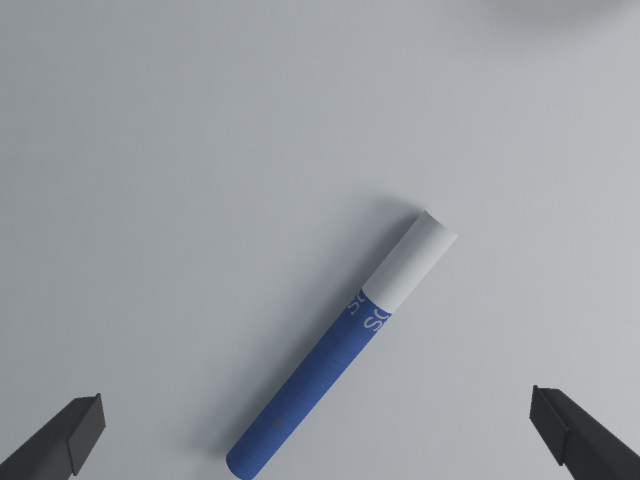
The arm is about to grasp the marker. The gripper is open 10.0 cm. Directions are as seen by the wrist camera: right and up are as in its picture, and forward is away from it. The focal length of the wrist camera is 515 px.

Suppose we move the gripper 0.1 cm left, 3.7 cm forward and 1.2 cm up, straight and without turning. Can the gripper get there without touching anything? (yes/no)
yes

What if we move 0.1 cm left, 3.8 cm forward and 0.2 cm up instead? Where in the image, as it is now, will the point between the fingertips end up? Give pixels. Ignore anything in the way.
(315, 358)

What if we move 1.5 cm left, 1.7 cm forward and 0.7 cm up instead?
(261, 357)
